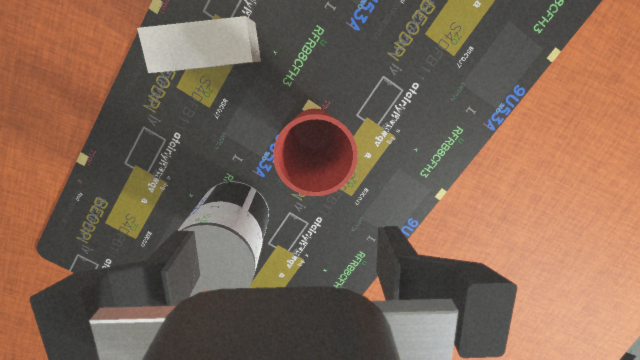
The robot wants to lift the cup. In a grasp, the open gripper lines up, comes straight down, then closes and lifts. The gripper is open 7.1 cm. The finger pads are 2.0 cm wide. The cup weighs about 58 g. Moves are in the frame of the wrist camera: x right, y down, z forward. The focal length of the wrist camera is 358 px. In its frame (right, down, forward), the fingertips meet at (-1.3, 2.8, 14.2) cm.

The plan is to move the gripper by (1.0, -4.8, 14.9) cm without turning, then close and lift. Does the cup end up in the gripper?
Yes

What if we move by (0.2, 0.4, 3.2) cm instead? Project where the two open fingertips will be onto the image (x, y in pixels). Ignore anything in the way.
(225, 246) and (371, 243)

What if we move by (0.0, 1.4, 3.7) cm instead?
(223, 265) and (365, 262)

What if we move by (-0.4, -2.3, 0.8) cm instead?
(195, 194) and (365, 191)

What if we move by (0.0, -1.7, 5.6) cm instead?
(232, 201) and (360, 199)

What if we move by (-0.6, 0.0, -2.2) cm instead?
(155, 266) and (368, 261)

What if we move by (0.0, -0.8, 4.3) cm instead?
(226, 220) and (363, 217)

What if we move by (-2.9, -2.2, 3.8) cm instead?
(164, 194) and (306, 192)

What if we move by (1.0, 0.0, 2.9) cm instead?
(239, 240) and (387, 237)
